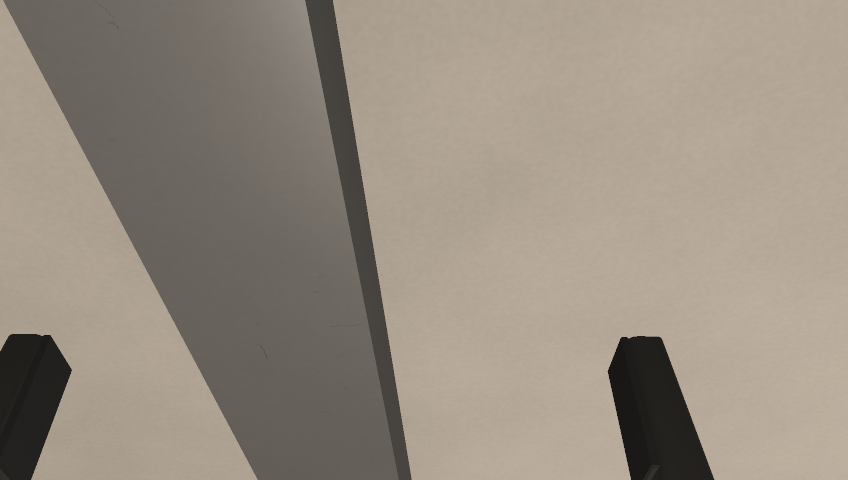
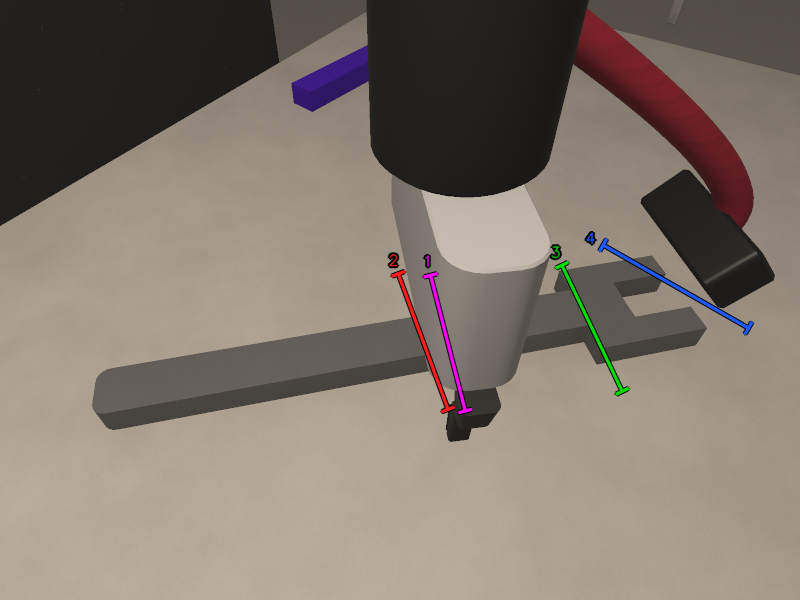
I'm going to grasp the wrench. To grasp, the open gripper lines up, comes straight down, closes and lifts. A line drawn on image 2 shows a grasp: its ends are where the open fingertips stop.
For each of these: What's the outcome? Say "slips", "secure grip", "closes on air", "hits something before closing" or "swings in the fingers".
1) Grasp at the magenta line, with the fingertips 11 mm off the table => secure grip
